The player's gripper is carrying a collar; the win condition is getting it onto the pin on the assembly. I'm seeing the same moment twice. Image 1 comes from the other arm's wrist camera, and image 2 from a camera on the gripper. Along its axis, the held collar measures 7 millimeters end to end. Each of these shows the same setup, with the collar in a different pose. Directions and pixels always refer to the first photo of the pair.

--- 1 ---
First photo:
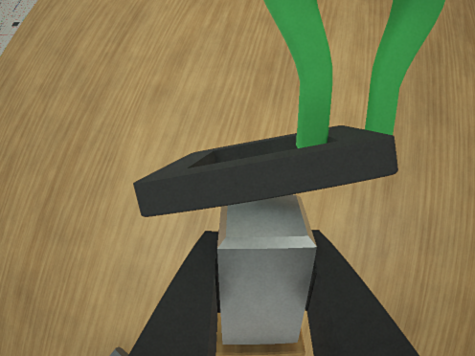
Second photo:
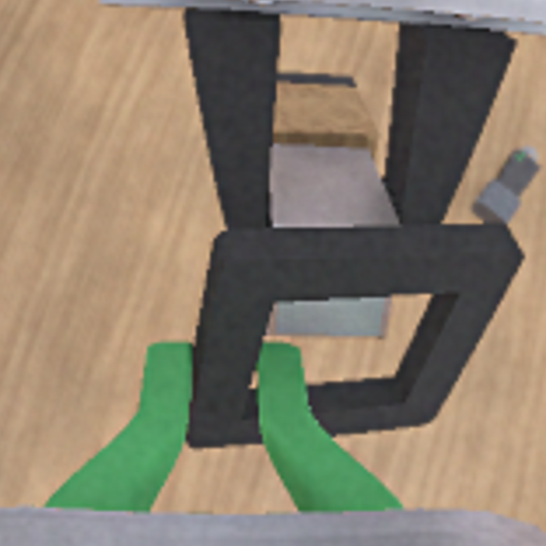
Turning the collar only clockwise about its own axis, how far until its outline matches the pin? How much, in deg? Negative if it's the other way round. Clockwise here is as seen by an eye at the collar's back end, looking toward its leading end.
-4
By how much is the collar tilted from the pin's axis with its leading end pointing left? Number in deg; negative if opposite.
-13
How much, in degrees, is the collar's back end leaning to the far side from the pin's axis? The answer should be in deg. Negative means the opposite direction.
+16
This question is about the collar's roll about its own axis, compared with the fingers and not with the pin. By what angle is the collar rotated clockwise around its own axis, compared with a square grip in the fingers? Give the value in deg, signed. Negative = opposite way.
+8
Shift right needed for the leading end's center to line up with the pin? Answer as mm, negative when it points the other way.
-1
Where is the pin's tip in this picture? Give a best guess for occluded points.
(264, 214)
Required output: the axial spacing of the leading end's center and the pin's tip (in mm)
12 mm

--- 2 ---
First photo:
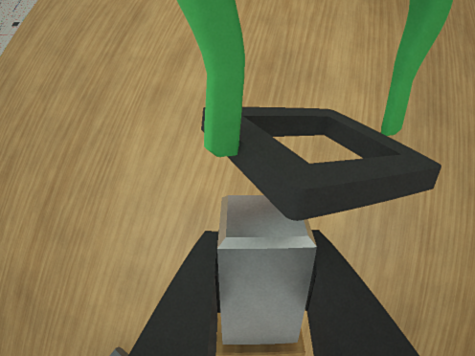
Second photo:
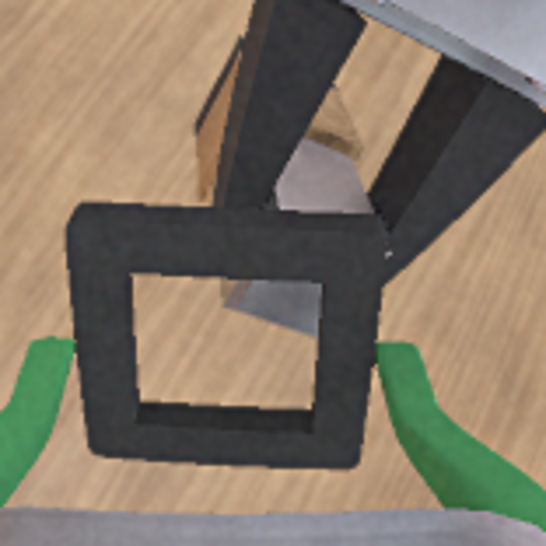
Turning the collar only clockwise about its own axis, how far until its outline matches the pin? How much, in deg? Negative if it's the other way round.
+25
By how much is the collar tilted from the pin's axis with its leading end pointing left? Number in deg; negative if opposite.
+7
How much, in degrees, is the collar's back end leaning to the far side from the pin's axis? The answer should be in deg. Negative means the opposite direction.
+2
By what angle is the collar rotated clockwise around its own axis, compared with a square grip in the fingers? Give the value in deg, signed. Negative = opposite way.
0
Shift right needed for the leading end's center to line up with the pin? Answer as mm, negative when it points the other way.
-13
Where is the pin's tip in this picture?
(264, 214)
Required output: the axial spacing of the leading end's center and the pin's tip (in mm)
13 mm

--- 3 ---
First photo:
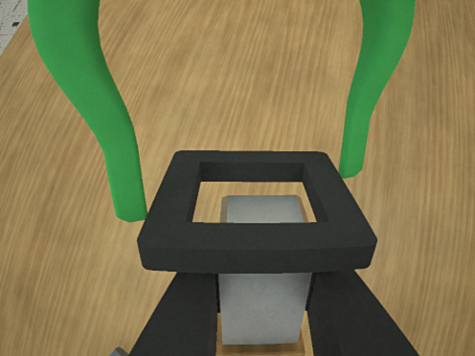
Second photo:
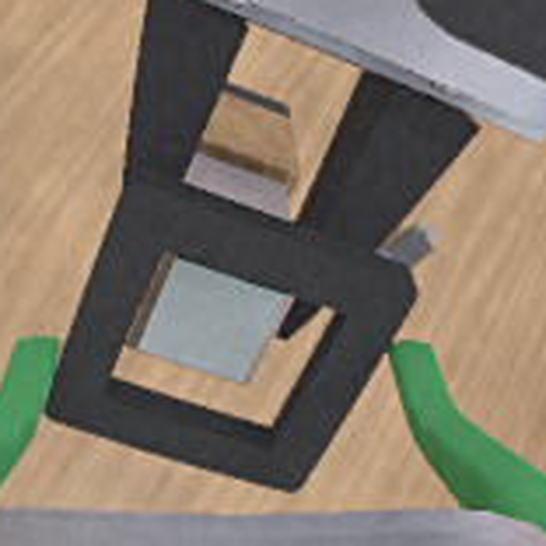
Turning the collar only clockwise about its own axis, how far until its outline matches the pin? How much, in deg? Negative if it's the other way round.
0
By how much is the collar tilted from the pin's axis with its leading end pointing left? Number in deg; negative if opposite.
+1
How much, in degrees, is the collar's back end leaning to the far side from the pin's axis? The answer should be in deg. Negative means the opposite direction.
0
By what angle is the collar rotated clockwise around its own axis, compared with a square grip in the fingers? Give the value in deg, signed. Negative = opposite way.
+21
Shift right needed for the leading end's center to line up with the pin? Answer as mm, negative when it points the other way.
+3
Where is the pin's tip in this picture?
(264, 214)
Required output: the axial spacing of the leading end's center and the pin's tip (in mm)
0 mm

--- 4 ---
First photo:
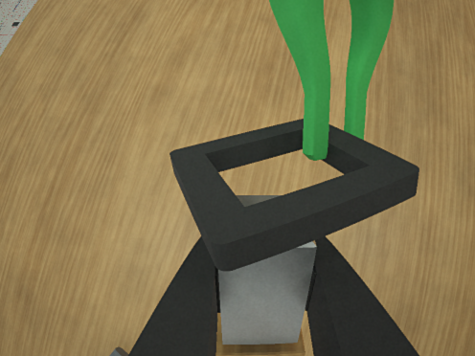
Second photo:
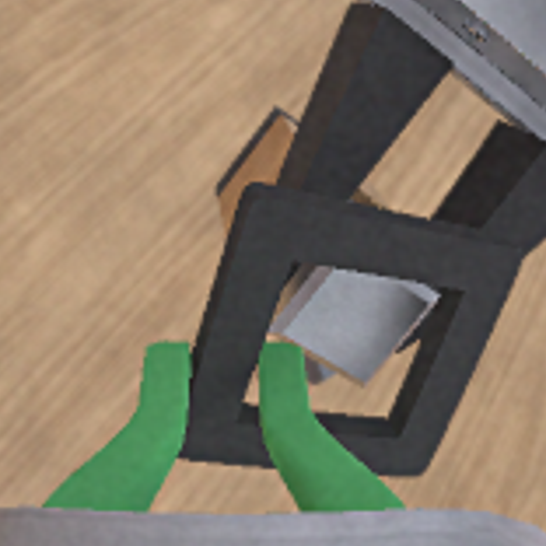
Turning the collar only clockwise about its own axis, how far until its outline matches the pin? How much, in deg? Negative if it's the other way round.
+20
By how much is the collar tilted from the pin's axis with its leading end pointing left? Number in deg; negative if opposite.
-7
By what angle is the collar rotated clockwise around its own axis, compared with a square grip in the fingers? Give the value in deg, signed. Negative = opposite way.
+16
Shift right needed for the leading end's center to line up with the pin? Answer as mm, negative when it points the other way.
-4
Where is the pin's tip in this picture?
(264, 214)
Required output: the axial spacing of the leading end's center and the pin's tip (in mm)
8 mm

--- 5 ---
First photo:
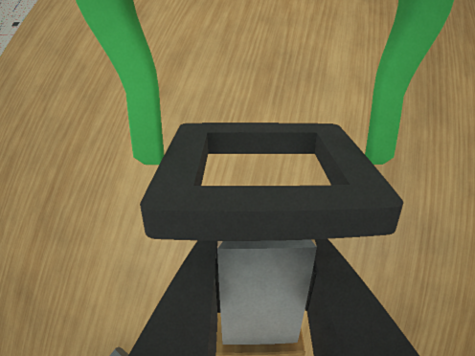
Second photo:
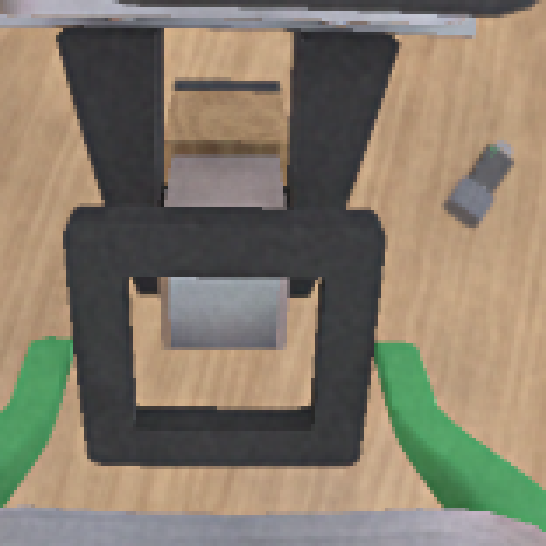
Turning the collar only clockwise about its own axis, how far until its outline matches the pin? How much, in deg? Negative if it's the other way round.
0
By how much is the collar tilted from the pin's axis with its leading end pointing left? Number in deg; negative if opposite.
0
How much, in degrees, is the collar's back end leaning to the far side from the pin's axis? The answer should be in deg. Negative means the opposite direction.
0
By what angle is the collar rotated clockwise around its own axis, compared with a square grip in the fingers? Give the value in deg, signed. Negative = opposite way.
0
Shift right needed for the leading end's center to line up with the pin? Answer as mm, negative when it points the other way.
0
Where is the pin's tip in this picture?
(264, 214)
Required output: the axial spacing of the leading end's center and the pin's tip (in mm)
11 mm
